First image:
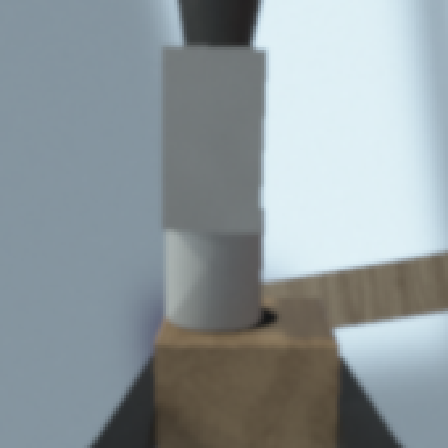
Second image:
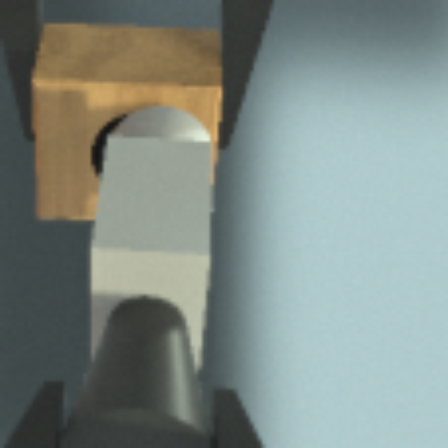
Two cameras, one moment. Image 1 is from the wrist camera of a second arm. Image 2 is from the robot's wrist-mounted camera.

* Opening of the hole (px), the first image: [230, 316]
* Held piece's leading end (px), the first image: [213, 318]
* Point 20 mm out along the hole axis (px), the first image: [230, 235]
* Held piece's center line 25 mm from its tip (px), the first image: [215, 213]
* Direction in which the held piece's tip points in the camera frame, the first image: [-0.03, 0.96, 0.27]
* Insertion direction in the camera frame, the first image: [0.00, 0.96, 0.29]
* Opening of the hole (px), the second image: [142, 157]
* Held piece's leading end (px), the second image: [161, 148]
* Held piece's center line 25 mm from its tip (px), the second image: [155, 214]
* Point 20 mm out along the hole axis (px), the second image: [139, 207]
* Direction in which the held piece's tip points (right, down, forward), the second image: [0.06, -0.70, 0.72]
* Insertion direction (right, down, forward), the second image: [0.04, -0.68, 0.73]
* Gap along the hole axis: 1 mm
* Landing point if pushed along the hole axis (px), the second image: [161, 146]
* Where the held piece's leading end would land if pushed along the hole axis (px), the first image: [213, 320]
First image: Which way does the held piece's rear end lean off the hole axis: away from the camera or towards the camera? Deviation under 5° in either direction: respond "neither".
neither
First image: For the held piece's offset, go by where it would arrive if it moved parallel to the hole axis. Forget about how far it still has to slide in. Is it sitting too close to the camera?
Yes
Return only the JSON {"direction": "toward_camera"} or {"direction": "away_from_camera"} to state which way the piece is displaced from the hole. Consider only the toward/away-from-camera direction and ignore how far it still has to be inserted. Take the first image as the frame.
{"direction": "toward_camera"}
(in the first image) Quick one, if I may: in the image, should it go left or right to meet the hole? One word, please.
right
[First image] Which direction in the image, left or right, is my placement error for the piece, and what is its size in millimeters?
Left, 4 mm
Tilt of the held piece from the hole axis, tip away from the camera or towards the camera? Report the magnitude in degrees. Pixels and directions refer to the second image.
1° towards
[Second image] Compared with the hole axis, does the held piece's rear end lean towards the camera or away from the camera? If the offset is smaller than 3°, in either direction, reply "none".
none
